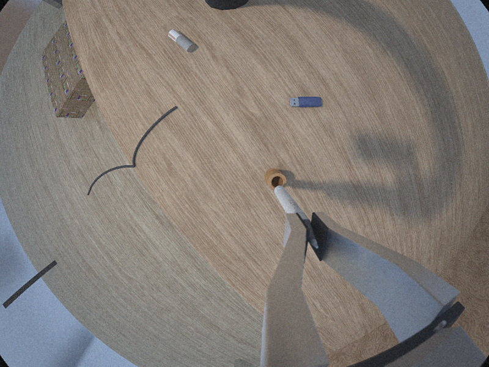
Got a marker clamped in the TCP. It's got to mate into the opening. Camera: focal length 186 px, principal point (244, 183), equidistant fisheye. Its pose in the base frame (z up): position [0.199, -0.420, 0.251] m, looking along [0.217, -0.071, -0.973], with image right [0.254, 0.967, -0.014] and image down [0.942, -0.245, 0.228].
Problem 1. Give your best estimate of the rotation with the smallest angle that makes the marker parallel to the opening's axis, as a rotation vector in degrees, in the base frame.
[1, -1, 0]
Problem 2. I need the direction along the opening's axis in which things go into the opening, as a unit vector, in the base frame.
[0.00, 0.00, -1.00]
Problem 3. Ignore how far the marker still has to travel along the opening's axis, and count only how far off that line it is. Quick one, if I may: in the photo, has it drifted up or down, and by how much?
Down, 6.2 mm
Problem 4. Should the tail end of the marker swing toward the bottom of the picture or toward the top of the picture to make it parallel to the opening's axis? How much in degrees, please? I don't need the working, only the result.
up, 0.3 degrees
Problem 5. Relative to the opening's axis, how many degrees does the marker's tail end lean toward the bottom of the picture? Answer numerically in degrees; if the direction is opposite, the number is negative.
+0.3
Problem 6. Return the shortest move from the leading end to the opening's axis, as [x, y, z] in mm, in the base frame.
[-6.0, 1.6, 0.0]
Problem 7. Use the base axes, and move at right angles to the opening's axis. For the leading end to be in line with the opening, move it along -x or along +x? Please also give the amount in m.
-x, 0.0060 m
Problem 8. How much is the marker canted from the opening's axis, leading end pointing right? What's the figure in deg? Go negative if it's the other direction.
-1.1
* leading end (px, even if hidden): (279, 190)
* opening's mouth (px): (277, 182)
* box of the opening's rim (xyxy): [271, 176, 283, 187]
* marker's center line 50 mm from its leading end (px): (289, 205)
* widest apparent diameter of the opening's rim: 12 px
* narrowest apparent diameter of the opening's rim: 11 px
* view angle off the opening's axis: 15.8 degrees
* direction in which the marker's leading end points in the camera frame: [-0.01, -0.23, 0.97]
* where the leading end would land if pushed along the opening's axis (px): (277, 187)
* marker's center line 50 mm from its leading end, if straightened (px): (288, 204)
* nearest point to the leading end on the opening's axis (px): (279, 185)
